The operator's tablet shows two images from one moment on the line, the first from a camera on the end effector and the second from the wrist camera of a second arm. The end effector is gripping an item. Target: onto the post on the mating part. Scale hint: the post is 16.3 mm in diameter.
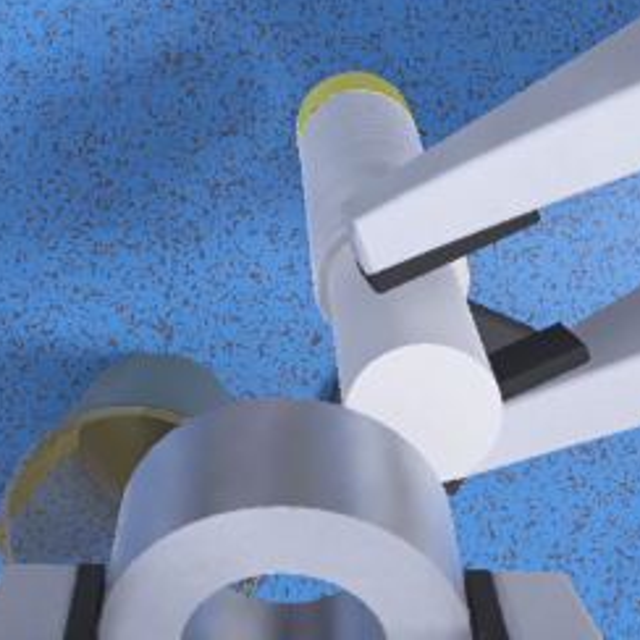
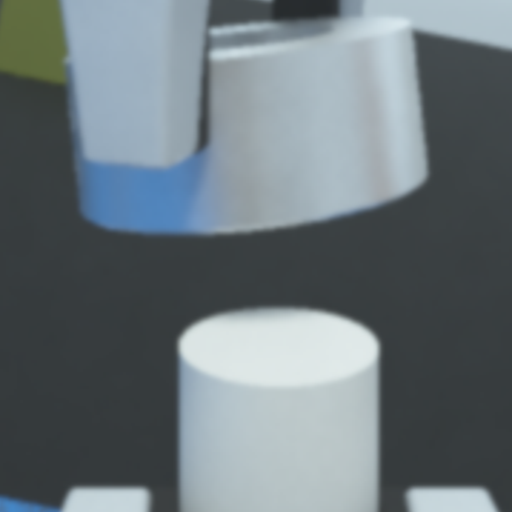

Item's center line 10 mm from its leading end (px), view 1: [284, 615]
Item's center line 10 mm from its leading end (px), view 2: [242, 83]
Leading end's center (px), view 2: [254, 189]
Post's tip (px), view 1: [423, 415]
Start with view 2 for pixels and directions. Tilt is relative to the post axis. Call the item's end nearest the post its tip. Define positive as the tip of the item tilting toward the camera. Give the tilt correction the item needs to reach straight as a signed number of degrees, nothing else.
-4
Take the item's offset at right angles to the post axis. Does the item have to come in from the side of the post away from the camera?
Yes
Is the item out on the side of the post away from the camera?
Yes
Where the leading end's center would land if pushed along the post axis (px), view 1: [283, 480]
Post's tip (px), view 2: [278, 344]
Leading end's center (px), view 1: [285, 532]
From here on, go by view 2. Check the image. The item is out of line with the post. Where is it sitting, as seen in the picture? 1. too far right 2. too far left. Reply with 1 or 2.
2
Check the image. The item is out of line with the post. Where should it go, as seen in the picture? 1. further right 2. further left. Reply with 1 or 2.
1
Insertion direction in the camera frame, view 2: [0.00, 1.00, 0.06]
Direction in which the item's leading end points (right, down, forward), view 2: [0.11, 0.99, -0.01]
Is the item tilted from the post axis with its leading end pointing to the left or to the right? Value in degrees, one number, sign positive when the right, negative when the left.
6
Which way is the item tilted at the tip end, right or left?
Right
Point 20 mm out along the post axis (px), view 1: [454, 542]
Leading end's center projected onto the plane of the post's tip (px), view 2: [253, 278]
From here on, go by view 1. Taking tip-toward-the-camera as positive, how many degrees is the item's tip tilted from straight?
7 degrees
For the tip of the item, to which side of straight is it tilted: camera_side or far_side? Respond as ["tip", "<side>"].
["tip", "camera_side"]
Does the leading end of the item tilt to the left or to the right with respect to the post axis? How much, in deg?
2 degrees right
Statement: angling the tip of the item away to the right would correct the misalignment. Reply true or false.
false
